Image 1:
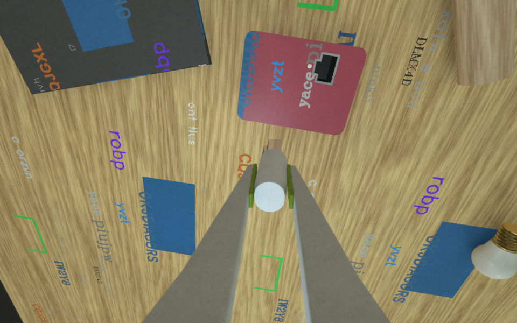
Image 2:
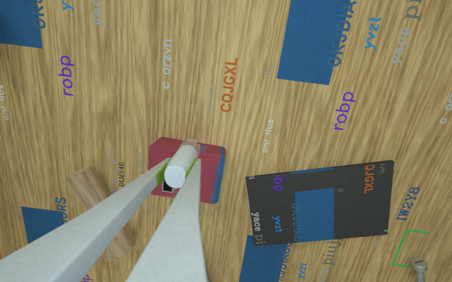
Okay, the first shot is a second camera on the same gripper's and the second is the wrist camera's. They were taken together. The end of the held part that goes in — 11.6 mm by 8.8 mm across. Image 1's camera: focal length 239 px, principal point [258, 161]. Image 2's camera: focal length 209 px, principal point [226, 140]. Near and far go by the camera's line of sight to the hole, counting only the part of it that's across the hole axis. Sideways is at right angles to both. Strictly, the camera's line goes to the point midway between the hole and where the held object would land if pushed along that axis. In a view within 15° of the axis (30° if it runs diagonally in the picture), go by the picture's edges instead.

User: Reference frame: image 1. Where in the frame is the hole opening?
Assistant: [327, 69]

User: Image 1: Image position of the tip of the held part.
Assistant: [275, 150]

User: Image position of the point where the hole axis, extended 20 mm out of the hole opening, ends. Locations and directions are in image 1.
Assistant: [334, 72]

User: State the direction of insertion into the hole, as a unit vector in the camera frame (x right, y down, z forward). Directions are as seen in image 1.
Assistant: [0.10, -0.43, 0.90]

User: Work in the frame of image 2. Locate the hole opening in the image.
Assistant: [168, 184]

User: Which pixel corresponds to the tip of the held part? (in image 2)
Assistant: [192, 147]

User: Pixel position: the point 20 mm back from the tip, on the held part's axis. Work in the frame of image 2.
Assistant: [185, 158]

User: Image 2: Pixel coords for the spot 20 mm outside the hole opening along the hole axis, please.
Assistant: [159, 198]

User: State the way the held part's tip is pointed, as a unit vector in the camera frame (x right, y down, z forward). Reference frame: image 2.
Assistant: [0.03, -0.30, 0.95]

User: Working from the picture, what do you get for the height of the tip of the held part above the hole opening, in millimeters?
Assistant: 15.9

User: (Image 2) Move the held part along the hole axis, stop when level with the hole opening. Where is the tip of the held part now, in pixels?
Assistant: [196, 140]

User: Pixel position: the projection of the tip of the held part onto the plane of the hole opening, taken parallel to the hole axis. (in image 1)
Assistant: [276, 139]

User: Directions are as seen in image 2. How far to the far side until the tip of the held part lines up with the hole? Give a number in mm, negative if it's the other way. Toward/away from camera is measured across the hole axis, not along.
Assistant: +43.9

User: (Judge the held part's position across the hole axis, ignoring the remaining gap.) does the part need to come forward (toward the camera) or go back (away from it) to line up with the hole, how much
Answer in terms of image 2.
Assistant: back, 43.9 mm

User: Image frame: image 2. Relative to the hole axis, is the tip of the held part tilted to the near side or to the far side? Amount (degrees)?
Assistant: 0°

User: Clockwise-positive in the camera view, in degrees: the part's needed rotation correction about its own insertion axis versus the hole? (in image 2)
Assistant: 8°

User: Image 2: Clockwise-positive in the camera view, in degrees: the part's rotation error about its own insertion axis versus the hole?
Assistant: -8°

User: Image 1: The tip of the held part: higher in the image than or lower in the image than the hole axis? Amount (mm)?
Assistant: 37.1 mm lower

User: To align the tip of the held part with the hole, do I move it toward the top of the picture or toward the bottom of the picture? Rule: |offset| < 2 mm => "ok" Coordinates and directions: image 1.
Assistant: Up
